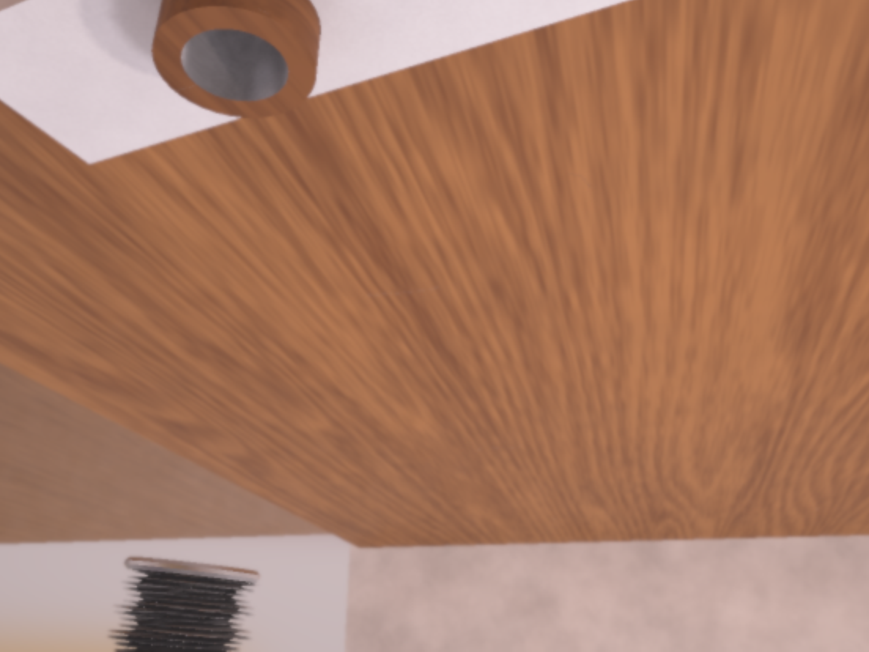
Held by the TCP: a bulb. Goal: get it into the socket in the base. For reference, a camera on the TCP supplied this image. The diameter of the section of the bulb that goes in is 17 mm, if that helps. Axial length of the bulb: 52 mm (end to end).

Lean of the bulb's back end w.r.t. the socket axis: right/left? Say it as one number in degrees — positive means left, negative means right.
3
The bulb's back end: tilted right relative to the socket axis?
No
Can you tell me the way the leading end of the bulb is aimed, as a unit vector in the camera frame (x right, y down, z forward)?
[0.10, -0.92, 0.38]
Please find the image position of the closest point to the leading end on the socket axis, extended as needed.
(158, 563)
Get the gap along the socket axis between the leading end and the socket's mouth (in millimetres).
79
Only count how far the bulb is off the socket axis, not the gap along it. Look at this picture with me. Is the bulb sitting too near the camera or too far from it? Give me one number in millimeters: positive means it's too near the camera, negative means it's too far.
+1 mm
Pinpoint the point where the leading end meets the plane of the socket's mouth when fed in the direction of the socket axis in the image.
(261, 67)
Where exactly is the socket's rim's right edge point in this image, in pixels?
(287, 77)
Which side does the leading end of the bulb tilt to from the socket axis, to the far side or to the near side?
Near side
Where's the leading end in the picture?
(194, 564)
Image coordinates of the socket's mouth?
(235, 67)
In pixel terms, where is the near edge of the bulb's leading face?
(195, 562)
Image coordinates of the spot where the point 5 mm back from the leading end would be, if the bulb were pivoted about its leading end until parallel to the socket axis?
(188, 608)
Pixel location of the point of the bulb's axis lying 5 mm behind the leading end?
(185, 608)
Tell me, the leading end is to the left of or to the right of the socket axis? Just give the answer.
Right
